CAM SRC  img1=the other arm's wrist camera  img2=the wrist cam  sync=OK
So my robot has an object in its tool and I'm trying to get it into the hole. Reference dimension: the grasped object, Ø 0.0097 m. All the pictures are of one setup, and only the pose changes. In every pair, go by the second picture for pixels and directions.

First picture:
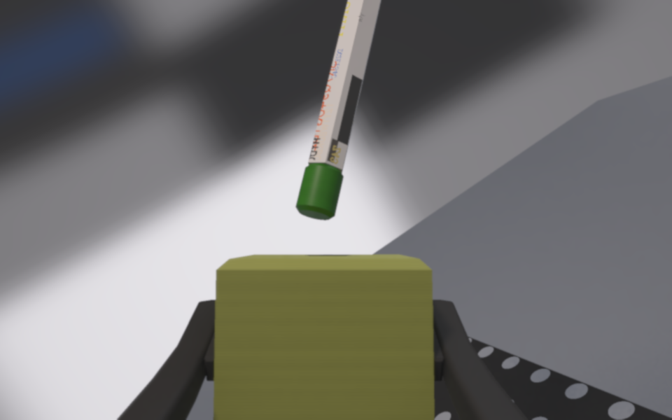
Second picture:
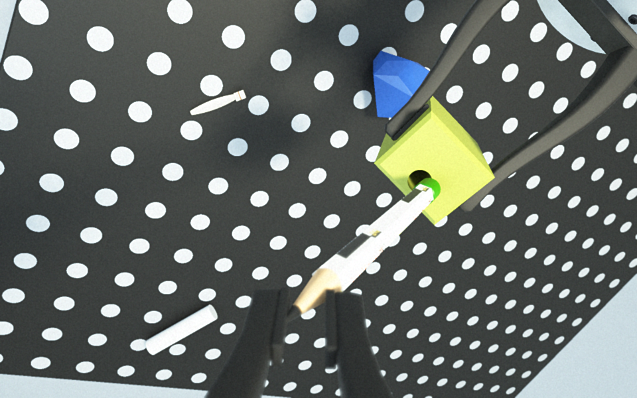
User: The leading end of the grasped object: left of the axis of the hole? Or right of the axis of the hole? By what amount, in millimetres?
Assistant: right, 4.5 mm
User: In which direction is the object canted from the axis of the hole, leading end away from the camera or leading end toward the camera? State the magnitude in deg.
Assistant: away, 2°
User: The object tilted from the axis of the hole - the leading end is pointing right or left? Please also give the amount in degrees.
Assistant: right, 16°

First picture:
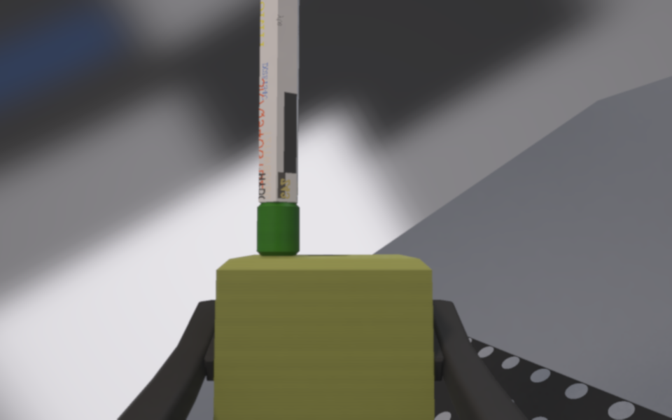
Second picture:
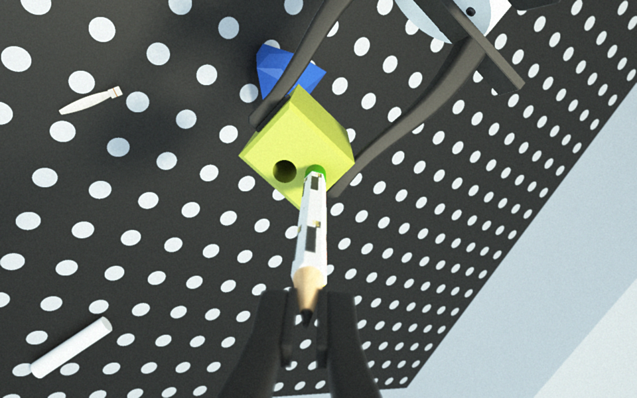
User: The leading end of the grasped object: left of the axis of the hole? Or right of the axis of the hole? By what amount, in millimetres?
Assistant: right, 14.3 mm
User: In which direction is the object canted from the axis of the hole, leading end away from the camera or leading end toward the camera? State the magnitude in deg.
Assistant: 0°
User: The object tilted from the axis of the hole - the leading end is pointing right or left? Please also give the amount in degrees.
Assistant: 0°

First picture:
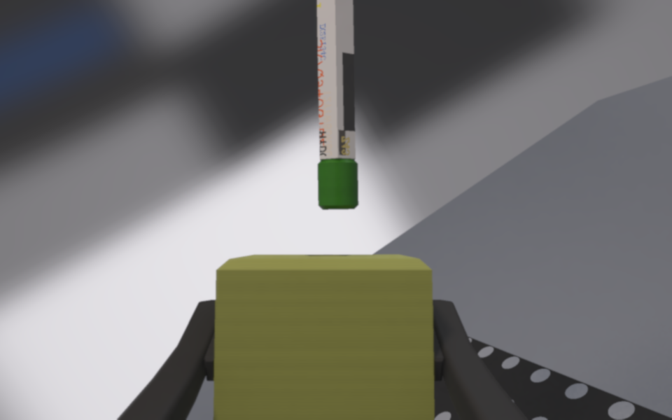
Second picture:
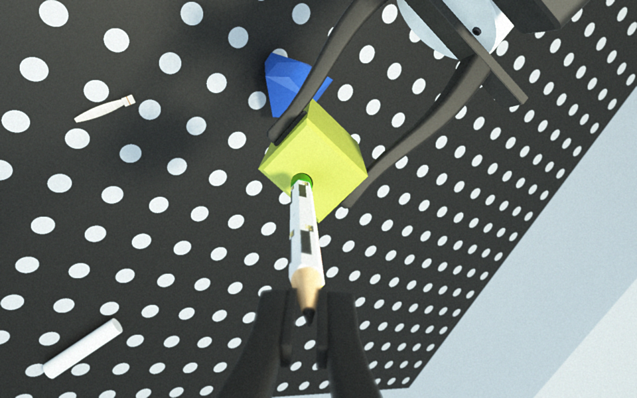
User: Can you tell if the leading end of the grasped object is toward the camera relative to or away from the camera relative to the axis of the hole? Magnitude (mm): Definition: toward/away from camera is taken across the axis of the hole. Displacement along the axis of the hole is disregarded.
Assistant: toward, 3.9 mm
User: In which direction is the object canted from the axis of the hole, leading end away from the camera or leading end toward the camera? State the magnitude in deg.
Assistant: away, 3°
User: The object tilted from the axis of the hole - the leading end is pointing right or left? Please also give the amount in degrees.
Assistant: left, 3°

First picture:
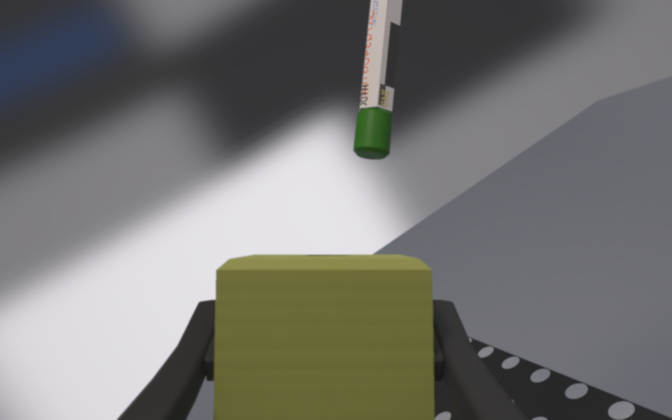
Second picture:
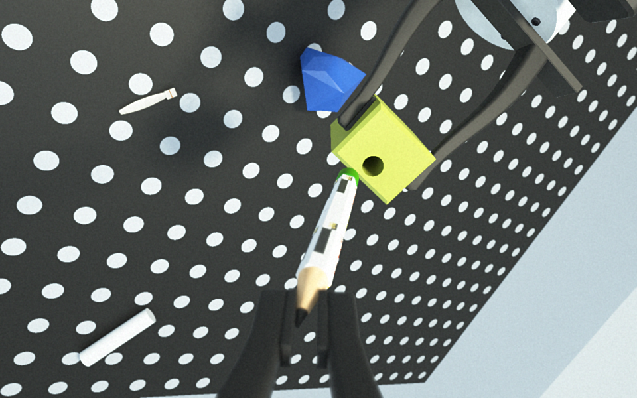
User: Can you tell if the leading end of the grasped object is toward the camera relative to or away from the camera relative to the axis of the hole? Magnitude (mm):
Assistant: toward, 5.4 mm
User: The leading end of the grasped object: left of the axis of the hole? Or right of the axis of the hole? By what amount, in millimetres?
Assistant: left, 12.7 mm
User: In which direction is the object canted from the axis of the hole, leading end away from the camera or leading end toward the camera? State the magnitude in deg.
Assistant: away, 3°
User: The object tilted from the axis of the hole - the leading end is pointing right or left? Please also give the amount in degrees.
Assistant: right, 7°
